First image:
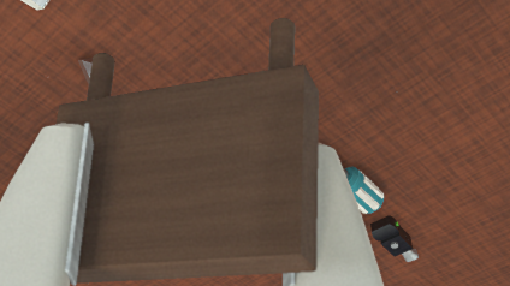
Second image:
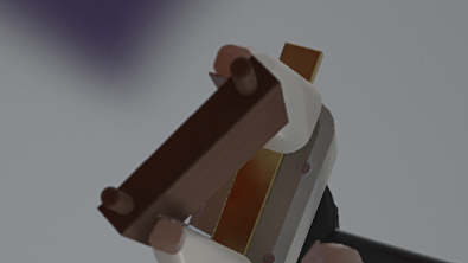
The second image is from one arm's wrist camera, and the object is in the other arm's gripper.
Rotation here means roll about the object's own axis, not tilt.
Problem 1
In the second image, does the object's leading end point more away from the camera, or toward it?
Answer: Toward

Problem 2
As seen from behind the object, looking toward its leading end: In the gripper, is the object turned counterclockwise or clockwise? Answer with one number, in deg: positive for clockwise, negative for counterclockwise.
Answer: -27
